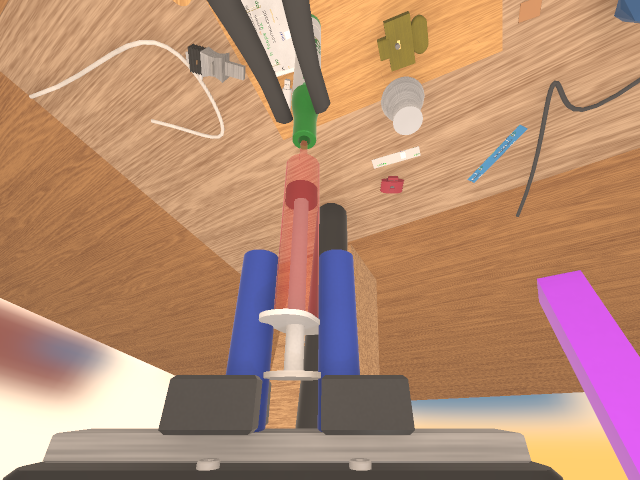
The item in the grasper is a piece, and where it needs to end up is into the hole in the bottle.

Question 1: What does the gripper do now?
It's lined up and straight, so guide it straight in.
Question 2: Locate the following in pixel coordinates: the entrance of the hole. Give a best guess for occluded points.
(304, 140)
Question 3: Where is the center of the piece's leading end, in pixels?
(304, 143)
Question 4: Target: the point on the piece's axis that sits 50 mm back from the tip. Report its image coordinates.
(299, 236)
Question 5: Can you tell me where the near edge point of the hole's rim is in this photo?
(304, 135)
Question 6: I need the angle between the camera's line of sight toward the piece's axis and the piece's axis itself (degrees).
41.2 degrees
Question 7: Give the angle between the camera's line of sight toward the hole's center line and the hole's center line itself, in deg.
40.8 degrees
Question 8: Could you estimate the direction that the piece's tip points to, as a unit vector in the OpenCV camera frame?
[0.00, -0.87, 0.49]
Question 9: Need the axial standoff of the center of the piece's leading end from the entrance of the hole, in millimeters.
1.6 mm
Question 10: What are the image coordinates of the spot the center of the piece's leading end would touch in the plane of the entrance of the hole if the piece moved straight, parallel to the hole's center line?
(304, 140)
